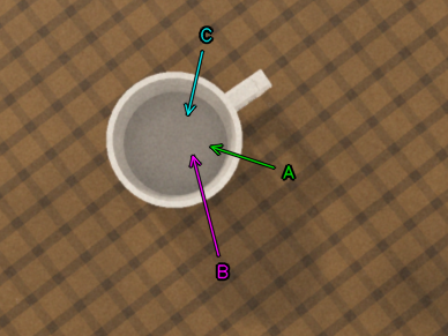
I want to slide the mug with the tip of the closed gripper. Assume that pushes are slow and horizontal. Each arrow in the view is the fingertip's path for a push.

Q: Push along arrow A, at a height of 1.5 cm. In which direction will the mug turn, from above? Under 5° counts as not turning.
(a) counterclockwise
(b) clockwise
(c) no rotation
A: c
